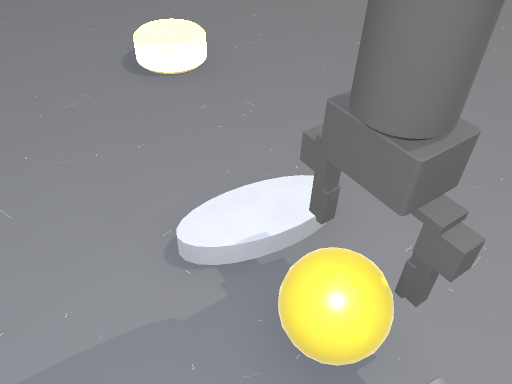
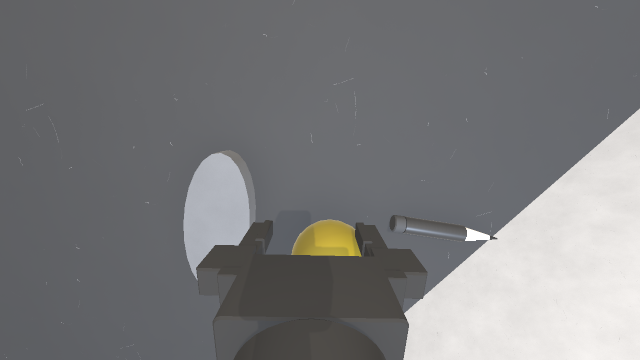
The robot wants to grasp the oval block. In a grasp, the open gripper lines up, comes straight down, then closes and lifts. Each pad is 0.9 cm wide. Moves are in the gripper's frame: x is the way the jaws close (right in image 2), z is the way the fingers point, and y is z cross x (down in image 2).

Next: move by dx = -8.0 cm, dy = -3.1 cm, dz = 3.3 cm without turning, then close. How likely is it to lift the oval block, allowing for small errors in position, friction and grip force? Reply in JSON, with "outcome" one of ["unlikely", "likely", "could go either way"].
{"outcome": "likely"}
